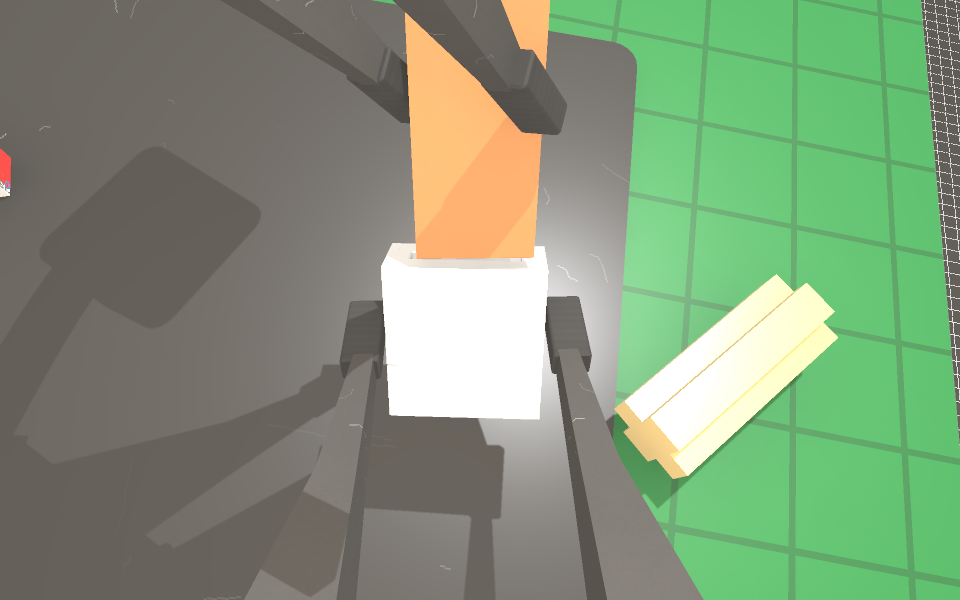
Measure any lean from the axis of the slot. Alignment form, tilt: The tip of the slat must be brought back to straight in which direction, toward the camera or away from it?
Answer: The tip must be brought back 7° toward the camera.
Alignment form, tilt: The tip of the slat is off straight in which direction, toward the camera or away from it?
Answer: The tip is off straight by 7° away from the camera.
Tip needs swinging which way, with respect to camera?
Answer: Toward the camera.
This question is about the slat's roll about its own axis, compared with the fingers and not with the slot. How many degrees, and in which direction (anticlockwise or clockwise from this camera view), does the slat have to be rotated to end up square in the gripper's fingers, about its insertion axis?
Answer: 31°, clockwise
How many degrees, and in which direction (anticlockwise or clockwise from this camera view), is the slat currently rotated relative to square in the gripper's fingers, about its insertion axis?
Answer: 31°, anticlockwise
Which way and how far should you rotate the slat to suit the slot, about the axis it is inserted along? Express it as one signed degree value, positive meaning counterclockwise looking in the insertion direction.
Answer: -5°
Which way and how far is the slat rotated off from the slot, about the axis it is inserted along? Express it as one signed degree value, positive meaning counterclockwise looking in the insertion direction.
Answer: +5°
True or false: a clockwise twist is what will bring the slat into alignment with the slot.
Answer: True
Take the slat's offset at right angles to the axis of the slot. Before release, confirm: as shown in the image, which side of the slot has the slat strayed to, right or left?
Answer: Right
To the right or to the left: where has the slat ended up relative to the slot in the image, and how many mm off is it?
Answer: To the right, 2.2 mm
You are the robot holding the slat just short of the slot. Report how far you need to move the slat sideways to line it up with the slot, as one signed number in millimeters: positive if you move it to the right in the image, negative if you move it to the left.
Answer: -2.2 mm
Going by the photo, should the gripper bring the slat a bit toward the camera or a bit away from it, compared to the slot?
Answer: A bit away from the camera, 8.2 mm.
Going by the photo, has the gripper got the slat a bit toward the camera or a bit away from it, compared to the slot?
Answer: A bit toward the camera, 8.2 mm.
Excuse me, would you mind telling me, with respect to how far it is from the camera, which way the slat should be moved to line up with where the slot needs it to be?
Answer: Farther from the camera
